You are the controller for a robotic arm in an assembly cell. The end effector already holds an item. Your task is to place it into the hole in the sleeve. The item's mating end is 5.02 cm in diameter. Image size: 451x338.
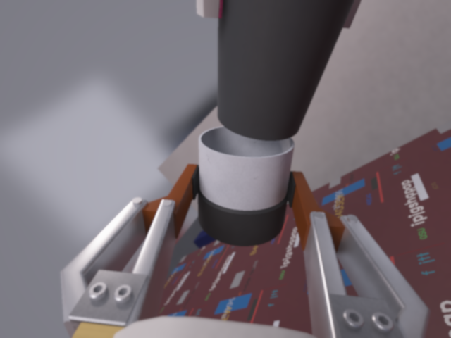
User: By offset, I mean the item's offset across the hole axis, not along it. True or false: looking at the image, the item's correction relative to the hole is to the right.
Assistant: False
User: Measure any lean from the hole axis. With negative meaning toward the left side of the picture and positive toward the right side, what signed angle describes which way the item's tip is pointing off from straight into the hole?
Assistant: -6°
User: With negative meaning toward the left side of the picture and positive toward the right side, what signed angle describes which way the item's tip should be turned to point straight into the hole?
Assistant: +6°
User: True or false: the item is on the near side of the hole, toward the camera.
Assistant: False
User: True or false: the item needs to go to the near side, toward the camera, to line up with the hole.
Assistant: True
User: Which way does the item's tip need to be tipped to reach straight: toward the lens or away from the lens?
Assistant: Toward the lens, by 10°.
